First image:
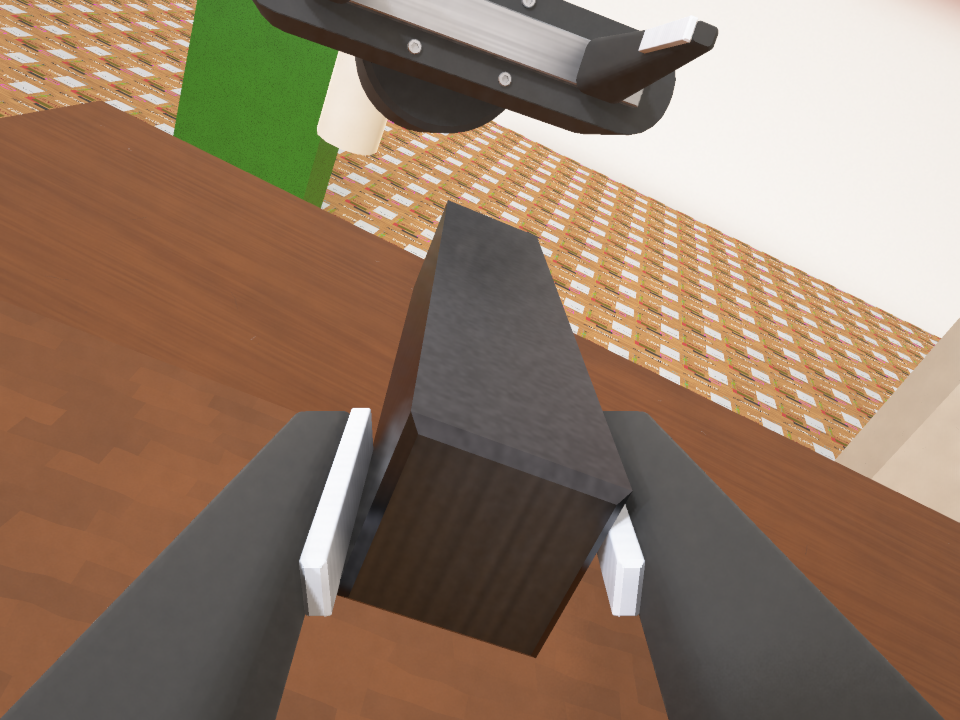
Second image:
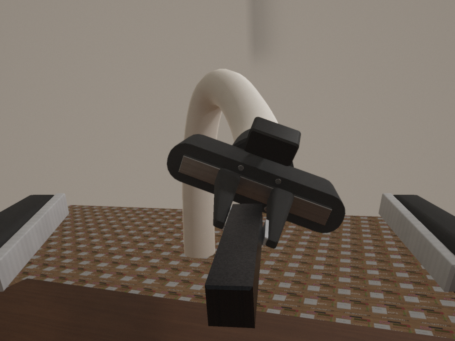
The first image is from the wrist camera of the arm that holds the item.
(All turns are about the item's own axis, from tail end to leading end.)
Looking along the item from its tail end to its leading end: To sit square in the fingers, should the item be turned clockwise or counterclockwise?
Counterclockwise

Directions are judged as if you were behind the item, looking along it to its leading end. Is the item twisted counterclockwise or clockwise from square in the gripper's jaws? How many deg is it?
Clockwise, 22.2°

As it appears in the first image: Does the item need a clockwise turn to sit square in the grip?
No
